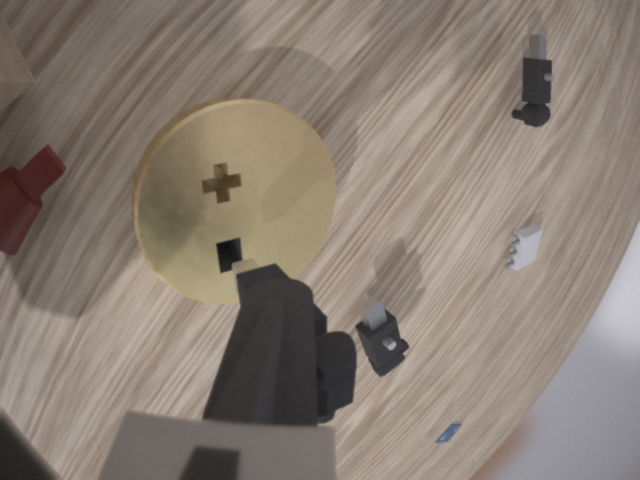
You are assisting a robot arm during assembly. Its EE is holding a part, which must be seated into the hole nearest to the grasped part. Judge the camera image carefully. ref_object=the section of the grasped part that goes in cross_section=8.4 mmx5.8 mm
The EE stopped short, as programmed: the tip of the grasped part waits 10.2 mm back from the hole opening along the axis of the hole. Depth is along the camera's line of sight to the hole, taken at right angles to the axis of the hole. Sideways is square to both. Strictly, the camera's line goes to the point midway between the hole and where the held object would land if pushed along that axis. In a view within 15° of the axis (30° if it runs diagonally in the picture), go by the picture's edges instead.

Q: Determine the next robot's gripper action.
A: It's lined up and straight, so guide it straight in.
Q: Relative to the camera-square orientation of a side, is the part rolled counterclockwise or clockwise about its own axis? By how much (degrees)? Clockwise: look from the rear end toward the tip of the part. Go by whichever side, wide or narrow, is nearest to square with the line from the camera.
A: Clockwise, 25°
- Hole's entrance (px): [230, 255]
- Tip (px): [241, 271]
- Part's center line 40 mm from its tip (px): [317, 369]
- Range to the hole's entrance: 10.6 cm
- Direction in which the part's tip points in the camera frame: [-0.51, -0.38, 0.77]
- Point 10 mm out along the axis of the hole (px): [241, 271]
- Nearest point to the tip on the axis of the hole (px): [241, 271]
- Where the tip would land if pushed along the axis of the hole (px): [230, 255]
